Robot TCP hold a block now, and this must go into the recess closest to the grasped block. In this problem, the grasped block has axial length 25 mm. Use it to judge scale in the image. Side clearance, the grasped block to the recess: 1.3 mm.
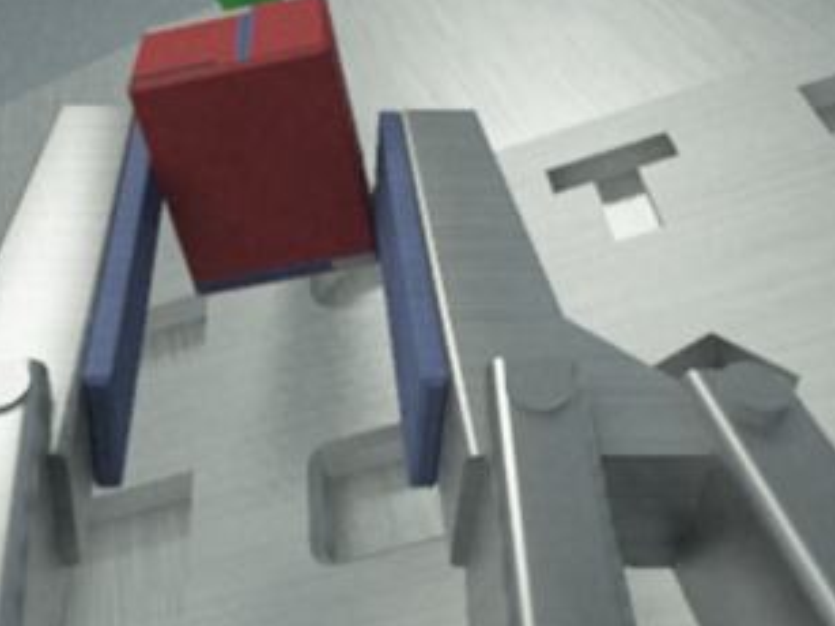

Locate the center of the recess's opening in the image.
(395, 483)

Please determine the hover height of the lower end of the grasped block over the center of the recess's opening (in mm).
46.6 mm

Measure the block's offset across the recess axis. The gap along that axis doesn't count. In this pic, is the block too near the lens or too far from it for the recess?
Too near

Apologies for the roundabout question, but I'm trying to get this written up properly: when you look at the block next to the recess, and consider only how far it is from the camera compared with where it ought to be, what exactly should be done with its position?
Move it farther from the camera

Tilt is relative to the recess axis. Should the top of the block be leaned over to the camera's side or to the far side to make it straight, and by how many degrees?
To the camera's side, 4 degrees.

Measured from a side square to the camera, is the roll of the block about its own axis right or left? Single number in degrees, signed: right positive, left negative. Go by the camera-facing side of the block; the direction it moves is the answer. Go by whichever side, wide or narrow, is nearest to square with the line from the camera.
-9

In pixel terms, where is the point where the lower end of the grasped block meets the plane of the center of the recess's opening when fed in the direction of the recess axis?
(425, 494)

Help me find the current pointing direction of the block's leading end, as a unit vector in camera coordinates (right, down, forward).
[0.23, 0.86, 0.46]

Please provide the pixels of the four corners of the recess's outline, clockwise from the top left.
(316, 454), (465, 413), (485, 516), (321, 558)

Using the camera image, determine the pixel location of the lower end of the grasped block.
(288, 246)

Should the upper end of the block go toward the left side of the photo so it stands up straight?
Yes

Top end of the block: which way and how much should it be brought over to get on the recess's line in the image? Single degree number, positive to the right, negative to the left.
-11°
